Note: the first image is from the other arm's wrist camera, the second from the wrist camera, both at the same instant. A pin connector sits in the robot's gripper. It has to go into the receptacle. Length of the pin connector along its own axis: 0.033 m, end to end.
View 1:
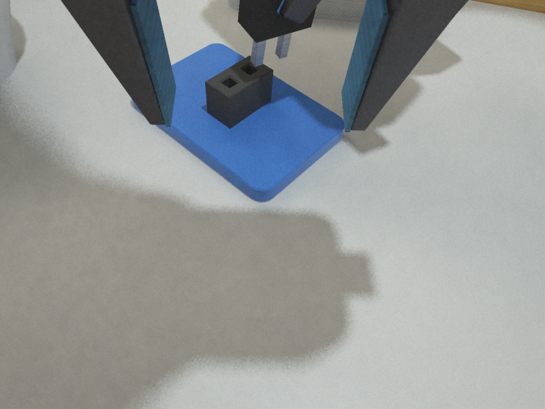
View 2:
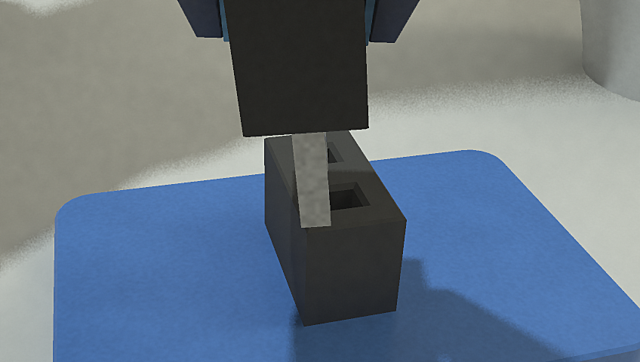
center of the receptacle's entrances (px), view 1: (239, 75)
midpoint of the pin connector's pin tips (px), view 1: (268, 58)
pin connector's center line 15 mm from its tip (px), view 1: (274, 26)
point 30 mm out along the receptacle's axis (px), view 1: (240, 4)
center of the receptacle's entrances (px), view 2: (330, 173)
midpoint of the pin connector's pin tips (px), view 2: (315, 189)
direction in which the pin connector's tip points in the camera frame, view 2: [0.07, 0.82, 0.56]
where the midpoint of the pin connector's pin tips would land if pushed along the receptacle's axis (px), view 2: (314, 222)
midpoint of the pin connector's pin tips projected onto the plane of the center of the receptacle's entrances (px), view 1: (268, 69)

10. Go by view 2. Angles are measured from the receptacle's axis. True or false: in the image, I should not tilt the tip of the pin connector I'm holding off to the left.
False

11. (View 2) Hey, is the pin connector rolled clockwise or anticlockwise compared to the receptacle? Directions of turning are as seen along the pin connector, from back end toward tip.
clockwise

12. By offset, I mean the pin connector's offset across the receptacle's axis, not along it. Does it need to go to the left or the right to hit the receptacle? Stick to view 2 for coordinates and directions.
right

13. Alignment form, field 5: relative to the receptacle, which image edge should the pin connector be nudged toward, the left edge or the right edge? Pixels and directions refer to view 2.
Right edge

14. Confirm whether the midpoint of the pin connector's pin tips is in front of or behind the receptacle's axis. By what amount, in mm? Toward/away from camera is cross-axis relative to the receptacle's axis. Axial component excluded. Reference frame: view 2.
in front, 12 mm

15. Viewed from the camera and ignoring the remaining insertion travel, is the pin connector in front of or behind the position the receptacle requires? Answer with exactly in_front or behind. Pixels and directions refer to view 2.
in_front

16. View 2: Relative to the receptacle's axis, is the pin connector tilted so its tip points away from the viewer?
yes

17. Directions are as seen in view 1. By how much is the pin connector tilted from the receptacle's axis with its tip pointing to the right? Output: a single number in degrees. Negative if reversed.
-5

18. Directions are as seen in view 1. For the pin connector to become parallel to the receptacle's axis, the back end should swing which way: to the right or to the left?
left
